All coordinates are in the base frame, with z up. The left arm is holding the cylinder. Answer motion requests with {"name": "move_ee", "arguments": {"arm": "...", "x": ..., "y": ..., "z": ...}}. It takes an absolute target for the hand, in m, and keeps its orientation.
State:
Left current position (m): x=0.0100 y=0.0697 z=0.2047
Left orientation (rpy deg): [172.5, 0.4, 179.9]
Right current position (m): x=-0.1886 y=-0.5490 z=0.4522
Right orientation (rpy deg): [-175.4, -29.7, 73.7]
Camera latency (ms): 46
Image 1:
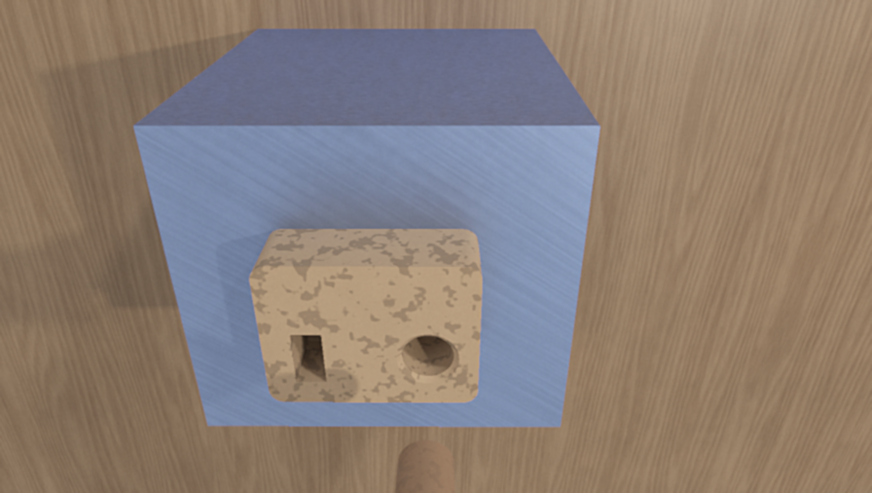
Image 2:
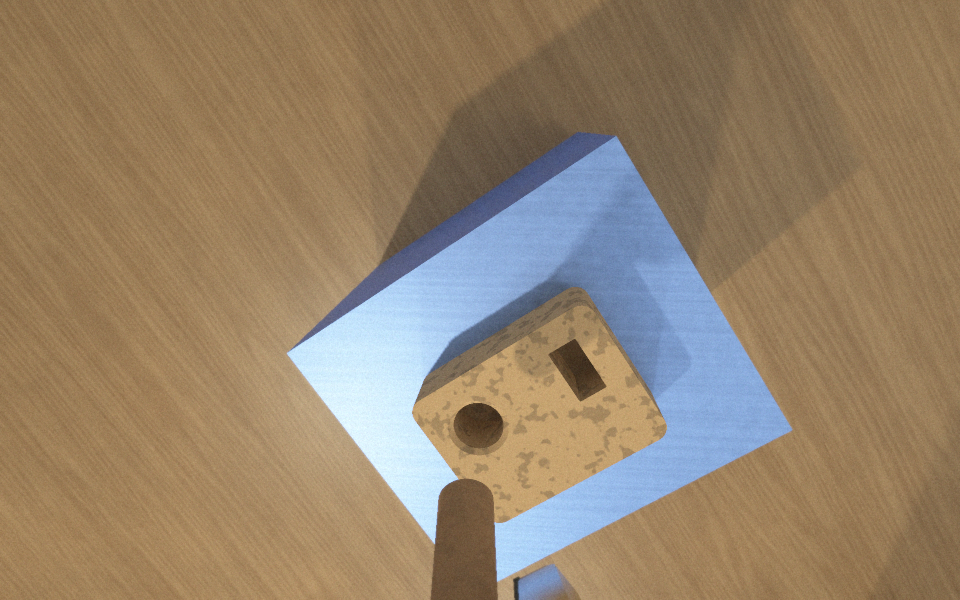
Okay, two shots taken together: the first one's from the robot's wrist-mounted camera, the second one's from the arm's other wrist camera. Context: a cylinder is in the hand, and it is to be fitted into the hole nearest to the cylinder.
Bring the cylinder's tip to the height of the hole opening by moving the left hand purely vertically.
{"name": "move_ee", "arguments": {"arm": "left", "x": 0.0100, "y": 0.0697, "z": 0.1703}}
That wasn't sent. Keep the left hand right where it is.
{"name": "move_ee", "arguments": {"arm": "left", "x": 0.0100, "y": 0.0697, "z": 0.2047}}
